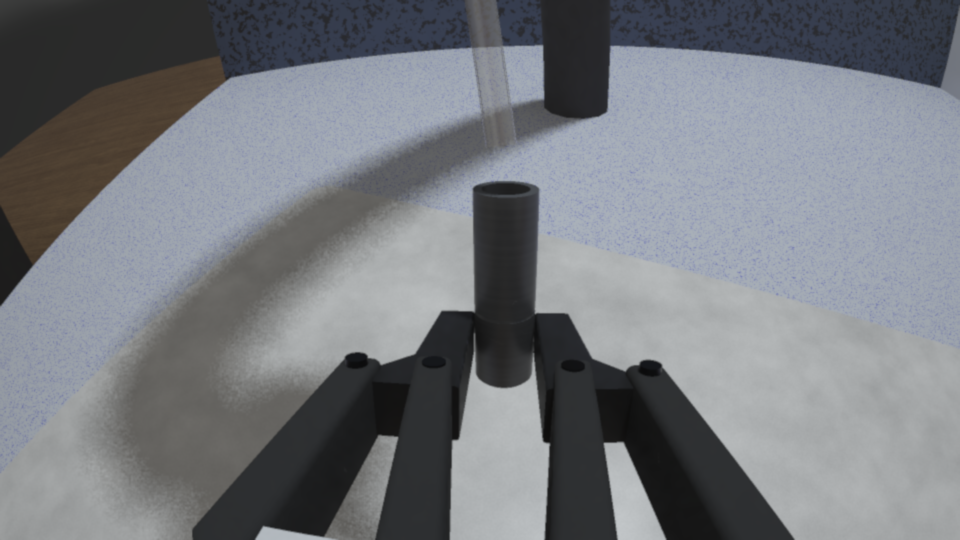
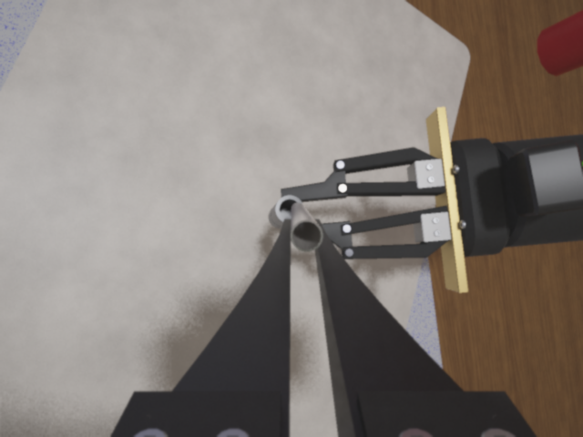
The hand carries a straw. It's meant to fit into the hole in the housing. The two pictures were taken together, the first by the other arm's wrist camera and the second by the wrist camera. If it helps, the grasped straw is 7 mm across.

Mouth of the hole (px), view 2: (289, 209)
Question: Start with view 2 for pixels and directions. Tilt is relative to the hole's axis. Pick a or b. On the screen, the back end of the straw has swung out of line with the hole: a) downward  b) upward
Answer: a
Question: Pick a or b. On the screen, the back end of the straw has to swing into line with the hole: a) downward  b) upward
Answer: b
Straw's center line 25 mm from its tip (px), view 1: (485, 37)
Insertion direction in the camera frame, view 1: [0.01, 0.92, 0.40]
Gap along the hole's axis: 10.7 mm
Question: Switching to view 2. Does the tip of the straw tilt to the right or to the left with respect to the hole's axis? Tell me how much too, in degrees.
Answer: Right, 8.0°
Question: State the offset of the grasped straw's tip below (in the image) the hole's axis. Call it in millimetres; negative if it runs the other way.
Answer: 0.8
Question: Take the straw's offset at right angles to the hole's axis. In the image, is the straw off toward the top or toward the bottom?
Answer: Bottom
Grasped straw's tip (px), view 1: (501, 145)
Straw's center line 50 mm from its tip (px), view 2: (299, 215)
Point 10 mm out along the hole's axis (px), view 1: (506, 146)
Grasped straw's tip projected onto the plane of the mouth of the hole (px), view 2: (294, 211)
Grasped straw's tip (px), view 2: (297, 209)
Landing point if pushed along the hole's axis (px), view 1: (501, 191)
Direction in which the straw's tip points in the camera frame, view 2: [0.00, -0.07, 1.00]
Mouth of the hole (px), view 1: (506, 188)
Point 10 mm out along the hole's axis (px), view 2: (292, 207)
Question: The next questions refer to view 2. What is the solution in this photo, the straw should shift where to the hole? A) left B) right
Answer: A
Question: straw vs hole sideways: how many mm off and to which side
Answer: 2.8 mm, right
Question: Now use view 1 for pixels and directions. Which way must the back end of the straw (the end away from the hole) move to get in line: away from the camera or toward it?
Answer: Toward it
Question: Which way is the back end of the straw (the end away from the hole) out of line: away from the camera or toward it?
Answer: Away from the camera
